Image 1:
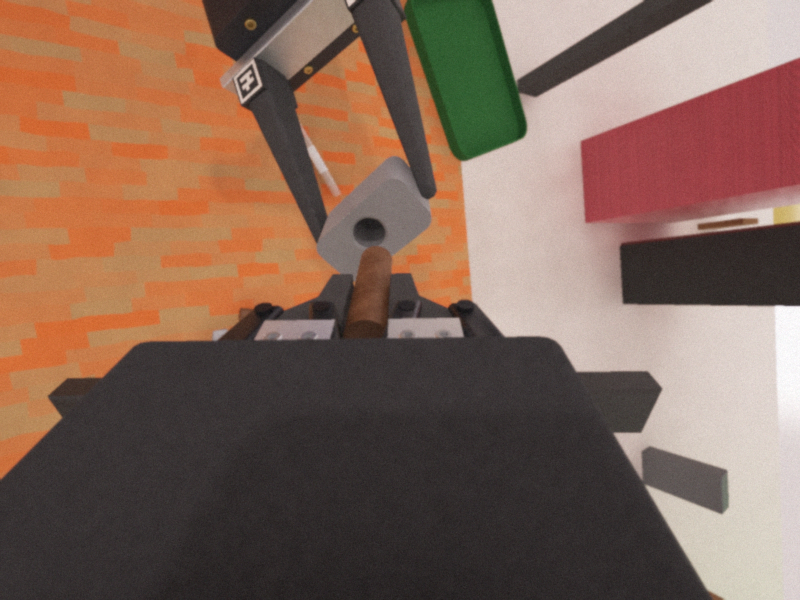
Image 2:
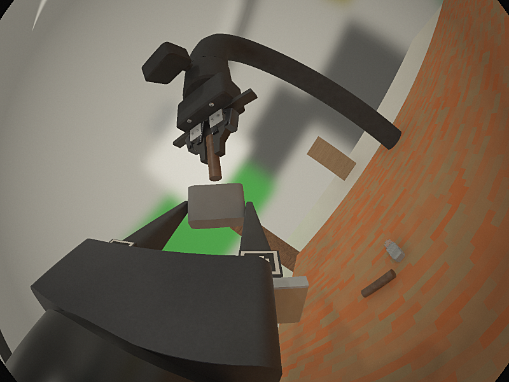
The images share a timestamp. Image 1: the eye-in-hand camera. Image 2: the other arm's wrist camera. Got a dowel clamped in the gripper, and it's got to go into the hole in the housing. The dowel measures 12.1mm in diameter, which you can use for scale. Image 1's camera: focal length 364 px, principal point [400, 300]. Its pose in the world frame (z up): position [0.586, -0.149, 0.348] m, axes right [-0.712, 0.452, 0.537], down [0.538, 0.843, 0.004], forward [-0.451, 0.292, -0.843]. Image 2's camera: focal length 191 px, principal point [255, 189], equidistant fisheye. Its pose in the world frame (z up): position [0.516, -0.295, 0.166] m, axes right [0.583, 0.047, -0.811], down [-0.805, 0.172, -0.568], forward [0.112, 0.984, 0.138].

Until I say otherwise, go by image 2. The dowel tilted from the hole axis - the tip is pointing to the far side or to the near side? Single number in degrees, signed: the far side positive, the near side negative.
4
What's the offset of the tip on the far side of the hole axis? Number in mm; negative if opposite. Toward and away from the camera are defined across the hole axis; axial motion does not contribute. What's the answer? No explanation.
5.1
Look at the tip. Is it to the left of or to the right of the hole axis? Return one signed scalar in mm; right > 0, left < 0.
-0.4
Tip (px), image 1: [376, 260]
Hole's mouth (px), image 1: [369, 234]
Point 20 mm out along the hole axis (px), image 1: [365, 259]
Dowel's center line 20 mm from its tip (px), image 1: [373, 286]
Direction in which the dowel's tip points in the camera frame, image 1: [0.00, -0.52, 0.85]
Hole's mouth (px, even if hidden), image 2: [216, 190]
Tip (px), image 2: [215, 178]
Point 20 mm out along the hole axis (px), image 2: [215, 171]
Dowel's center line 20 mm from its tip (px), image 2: [213, 160]
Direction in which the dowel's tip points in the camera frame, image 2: [0.19, 0.91, -0.36]
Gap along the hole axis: 15.0 mm
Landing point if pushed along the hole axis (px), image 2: [216, 192]
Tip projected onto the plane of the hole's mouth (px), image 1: [378, 242]
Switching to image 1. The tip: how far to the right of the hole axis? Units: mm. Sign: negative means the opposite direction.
4.2
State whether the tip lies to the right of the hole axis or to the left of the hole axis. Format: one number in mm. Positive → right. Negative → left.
4.2
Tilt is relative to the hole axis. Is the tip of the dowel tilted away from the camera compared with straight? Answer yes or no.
yes
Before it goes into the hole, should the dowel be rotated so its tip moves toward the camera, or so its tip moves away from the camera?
It should be rotated so its tip moves toward the camera.
